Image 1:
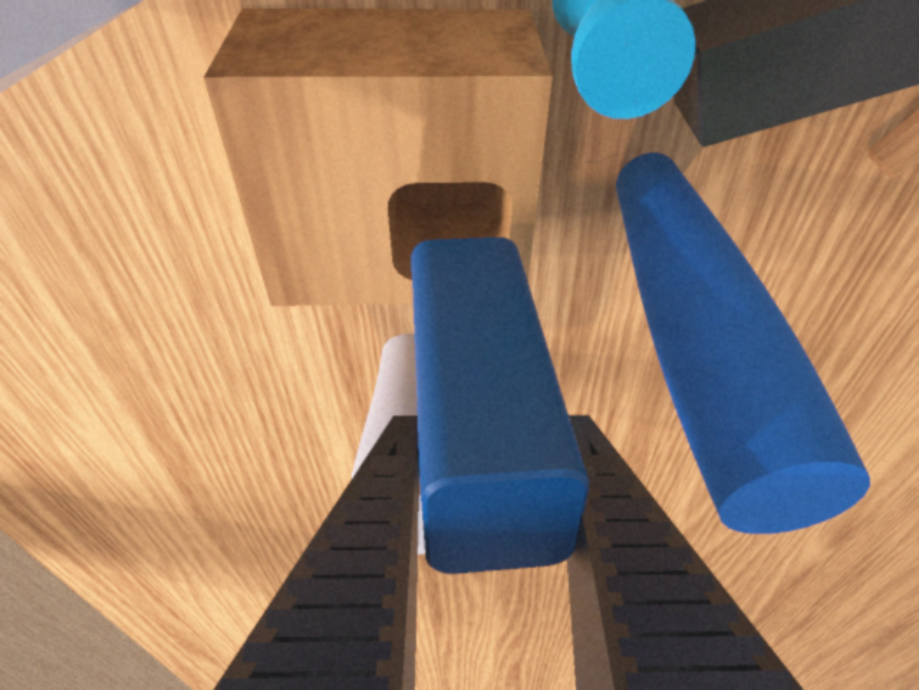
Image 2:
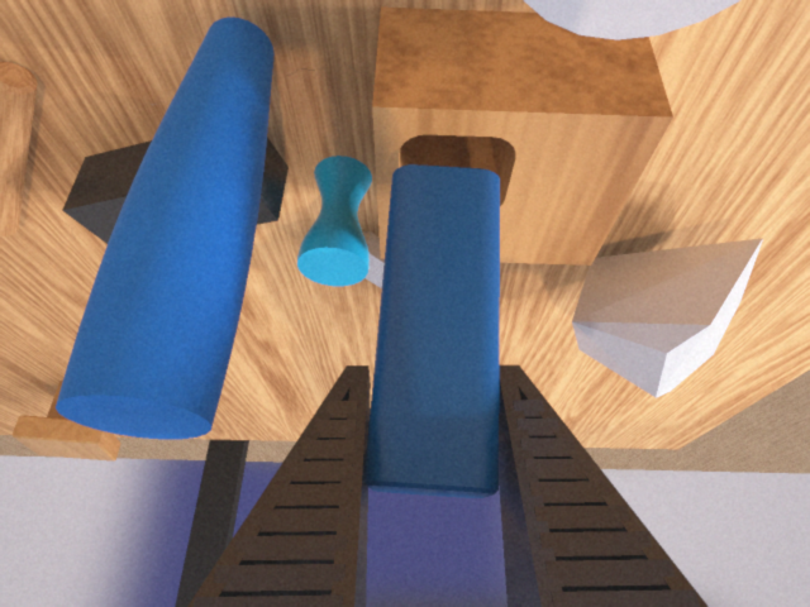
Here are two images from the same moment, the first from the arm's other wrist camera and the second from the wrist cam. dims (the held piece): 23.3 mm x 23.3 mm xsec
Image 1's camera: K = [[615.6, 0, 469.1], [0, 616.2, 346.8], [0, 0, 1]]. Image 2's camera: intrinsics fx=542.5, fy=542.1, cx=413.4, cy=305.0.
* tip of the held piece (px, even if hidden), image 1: (465, 282)
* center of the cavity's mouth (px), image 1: (450, 235)
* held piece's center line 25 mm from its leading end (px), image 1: (476, 353)
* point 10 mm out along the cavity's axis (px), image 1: (451, 262)
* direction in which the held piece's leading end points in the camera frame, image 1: [-0.09, -0.63, 0.77]
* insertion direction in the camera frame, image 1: [-0.05, -0.73, 0.68]
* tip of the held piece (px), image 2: (444, 195)
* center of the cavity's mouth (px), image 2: (454, 178)
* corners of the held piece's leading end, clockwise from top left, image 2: (395, 163), (499, 169), (485, 222), (397, 217)
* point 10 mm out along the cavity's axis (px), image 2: (455, 210)
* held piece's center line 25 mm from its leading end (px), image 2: (439, 296)
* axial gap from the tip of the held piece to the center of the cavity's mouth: 10.4 mm
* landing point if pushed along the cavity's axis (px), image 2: (443, 161)
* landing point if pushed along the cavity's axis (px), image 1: (462, 253)
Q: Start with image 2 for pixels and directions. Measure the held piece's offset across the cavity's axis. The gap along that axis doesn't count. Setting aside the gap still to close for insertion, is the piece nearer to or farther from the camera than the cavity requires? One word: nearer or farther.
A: nearer
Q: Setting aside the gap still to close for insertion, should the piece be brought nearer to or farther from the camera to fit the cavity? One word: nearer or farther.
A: farther
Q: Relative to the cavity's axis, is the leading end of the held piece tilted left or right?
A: right
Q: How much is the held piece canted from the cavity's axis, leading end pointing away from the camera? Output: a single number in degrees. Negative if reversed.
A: -7
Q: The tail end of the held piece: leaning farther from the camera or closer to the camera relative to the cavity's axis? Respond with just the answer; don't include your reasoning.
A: farther
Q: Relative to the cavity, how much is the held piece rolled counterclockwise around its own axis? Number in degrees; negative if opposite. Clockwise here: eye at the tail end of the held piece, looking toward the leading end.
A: 0
